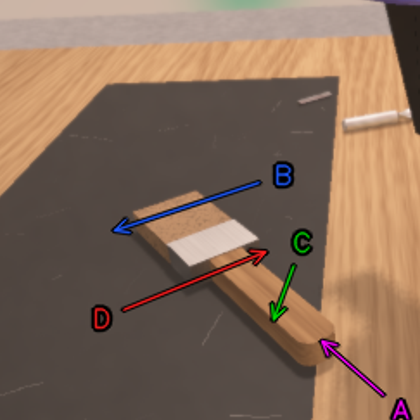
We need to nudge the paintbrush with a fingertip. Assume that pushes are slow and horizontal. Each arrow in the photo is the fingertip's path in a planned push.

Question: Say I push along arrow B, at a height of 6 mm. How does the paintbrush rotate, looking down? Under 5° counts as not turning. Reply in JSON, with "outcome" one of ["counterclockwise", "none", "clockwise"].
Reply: {"outcome": "counterclockwise"}
